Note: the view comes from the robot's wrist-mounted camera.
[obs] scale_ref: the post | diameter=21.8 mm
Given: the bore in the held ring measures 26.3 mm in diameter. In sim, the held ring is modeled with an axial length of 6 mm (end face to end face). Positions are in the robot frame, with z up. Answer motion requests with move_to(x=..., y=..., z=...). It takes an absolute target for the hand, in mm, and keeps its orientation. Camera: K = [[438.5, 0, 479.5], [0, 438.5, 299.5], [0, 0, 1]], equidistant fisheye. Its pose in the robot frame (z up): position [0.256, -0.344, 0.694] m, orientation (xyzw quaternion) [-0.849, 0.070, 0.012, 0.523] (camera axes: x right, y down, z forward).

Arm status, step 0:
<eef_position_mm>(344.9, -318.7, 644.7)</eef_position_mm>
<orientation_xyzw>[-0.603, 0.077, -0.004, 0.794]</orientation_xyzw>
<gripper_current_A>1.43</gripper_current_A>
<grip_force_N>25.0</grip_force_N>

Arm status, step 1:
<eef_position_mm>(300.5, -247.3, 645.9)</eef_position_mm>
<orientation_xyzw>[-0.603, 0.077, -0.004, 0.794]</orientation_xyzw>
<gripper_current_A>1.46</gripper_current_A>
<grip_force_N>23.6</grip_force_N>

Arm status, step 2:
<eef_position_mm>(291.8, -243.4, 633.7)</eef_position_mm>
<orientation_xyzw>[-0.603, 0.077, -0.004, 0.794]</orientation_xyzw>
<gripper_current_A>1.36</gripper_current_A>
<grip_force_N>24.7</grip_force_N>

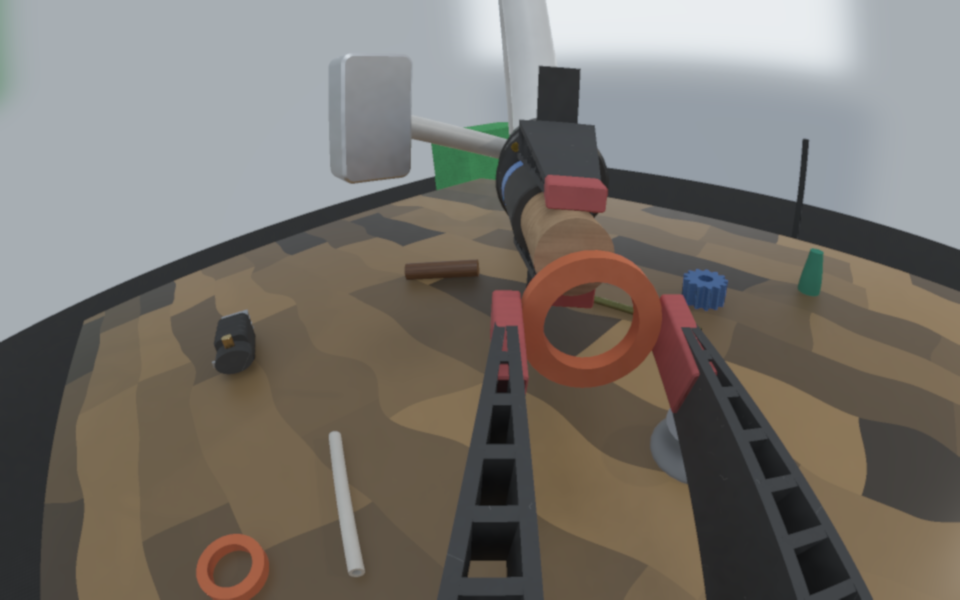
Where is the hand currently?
(291.8, -243.4, 633.7)

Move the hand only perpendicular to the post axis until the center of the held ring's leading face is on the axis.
move_to(x=288.4, y=-242.6, z=651.0)
